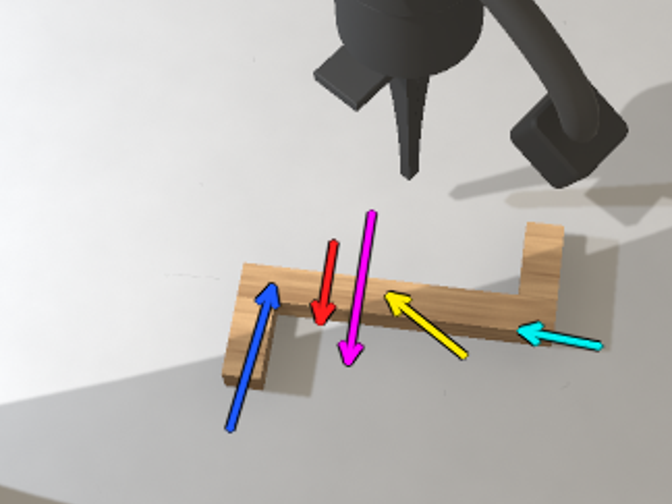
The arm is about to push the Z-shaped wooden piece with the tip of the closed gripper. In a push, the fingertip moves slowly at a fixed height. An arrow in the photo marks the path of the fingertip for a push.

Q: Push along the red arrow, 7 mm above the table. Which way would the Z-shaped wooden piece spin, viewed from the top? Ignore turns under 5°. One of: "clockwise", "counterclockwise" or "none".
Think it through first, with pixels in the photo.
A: The push goes from [333, 243] to [320, 321].
In the photo, it goes mostly down.
The center of mass is at [397, 304].
The push's line passes left of the center of mass.
Pushing down, left of the center of mass, turns it counterclockwise.
Answer: counterclockwise
